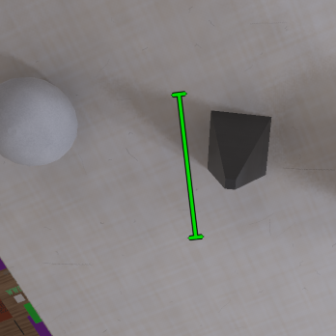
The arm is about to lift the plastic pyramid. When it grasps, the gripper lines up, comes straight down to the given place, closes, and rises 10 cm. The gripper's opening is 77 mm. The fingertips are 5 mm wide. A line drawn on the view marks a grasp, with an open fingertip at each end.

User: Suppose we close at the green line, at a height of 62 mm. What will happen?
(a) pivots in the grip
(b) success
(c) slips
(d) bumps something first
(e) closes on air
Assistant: e
